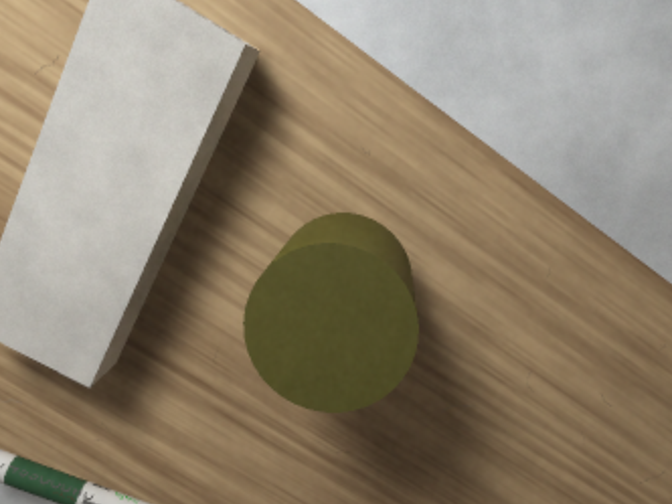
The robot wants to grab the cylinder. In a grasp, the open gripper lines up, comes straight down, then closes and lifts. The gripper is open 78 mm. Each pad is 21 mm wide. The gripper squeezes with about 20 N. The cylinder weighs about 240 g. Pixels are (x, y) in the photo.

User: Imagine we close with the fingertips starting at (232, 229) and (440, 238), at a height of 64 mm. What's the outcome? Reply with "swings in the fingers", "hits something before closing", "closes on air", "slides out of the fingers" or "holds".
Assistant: slides out of the fingers
